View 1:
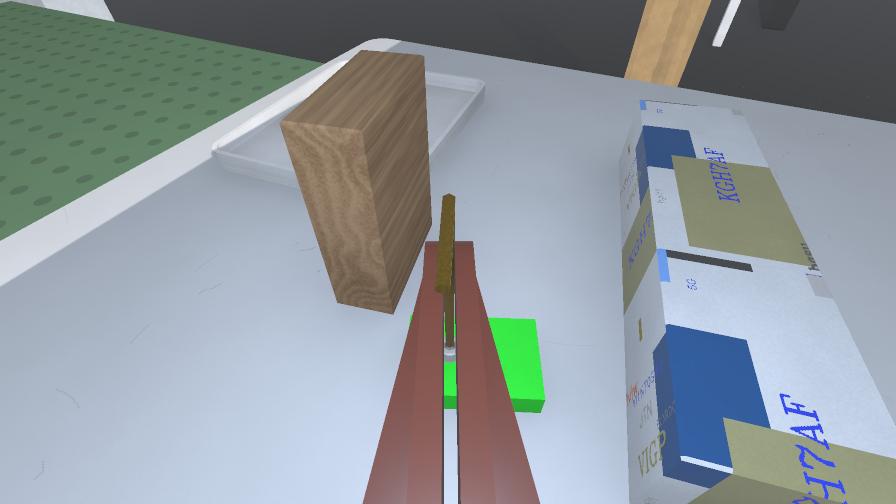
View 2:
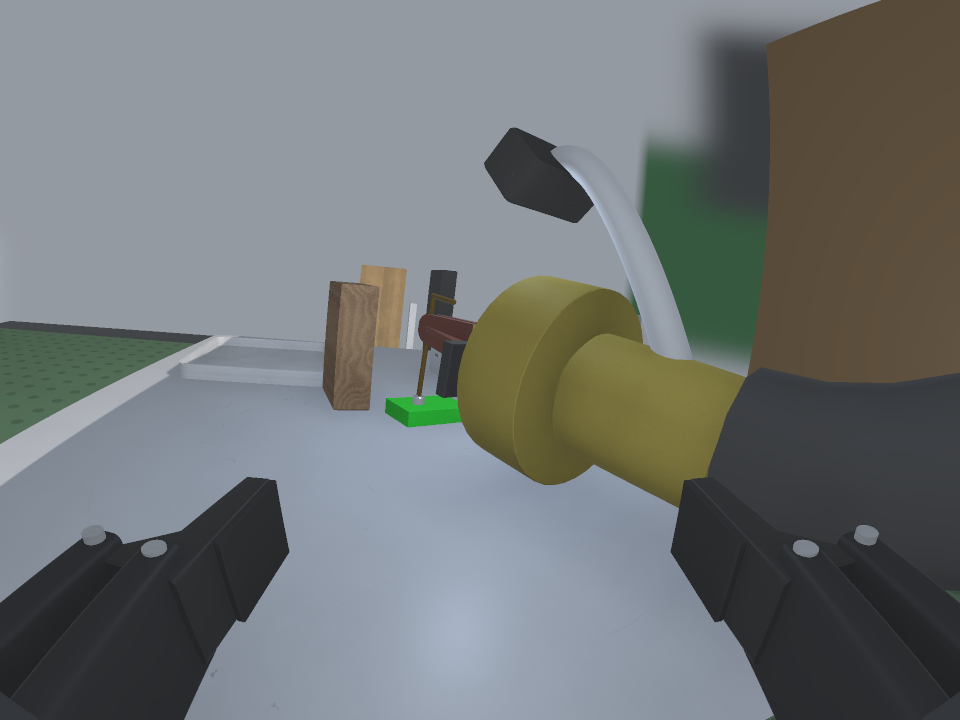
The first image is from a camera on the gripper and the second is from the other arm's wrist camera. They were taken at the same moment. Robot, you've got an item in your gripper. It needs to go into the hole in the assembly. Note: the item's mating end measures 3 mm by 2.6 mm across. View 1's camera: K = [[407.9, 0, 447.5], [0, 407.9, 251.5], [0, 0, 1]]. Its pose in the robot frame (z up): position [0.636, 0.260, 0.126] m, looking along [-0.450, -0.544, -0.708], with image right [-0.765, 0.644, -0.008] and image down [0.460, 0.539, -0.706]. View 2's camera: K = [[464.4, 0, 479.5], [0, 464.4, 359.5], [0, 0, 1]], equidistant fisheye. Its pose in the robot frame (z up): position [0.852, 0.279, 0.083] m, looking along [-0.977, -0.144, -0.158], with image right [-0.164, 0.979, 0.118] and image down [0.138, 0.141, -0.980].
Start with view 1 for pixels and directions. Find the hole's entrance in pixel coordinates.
(449, 344)
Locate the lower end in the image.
(449, 343)
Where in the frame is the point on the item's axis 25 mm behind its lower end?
(449, 300)
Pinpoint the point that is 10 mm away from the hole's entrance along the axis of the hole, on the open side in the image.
(449, 326)
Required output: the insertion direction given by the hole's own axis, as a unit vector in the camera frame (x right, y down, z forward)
[0.01, 0.71, 0.71]
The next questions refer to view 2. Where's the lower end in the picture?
(418, 395)
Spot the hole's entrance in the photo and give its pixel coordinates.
(418, 396)
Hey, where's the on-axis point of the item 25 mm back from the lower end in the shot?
(424, 355)
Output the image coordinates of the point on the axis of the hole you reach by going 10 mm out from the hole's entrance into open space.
(420, 379)
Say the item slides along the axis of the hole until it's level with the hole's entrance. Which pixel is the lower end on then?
(418, 396)
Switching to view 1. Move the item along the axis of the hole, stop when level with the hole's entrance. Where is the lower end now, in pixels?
(449, 344)
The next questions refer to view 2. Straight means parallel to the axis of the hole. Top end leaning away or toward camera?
toward
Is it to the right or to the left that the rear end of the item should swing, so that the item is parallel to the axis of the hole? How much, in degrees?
3° left
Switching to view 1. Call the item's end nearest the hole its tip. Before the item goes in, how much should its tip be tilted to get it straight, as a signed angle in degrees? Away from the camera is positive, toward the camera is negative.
-5°
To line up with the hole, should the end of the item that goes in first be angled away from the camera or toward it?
toward
